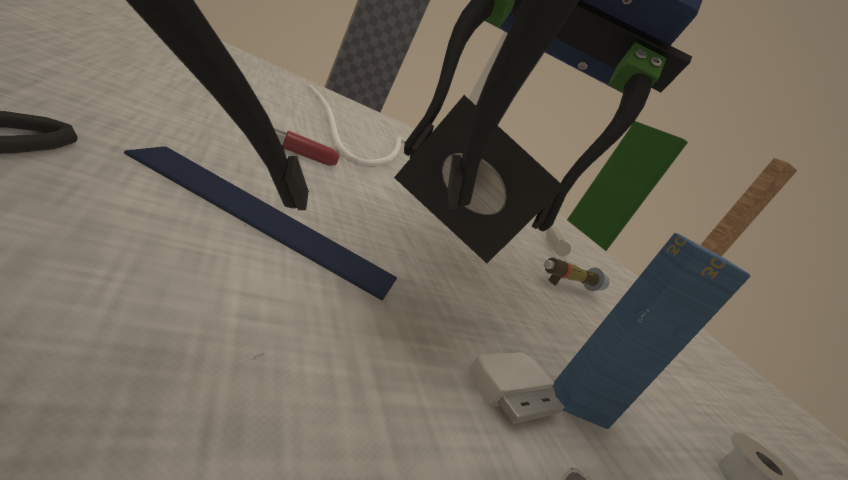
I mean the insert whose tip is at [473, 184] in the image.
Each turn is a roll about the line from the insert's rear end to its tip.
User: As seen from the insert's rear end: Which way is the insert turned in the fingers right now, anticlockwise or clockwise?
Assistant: anticlockwise

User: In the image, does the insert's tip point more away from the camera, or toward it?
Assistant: toward
